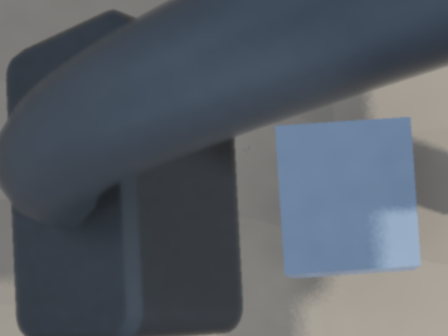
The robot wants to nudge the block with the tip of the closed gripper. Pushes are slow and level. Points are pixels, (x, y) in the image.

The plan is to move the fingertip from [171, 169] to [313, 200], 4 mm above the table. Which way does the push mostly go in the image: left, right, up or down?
right

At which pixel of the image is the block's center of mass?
[348, 202]

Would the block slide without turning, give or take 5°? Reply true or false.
true
